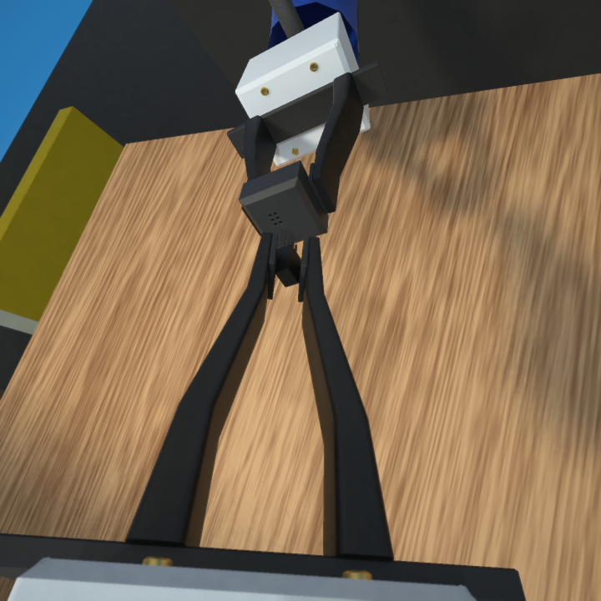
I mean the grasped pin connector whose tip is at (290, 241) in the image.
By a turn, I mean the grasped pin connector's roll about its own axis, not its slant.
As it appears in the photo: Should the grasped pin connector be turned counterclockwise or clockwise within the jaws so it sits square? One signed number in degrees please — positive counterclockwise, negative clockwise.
-31.6

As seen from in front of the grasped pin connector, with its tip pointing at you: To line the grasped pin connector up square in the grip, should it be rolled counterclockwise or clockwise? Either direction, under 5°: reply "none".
counterclockwise

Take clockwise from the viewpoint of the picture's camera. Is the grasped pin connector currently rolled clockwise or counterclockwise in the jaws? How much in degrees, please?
counterclockwise, 31.6°

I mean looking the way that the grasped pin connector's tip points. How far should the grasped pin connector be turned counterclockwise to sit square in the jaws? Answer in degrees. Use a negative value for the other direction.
-31.6

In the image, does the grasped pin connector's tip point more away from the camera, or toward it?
away
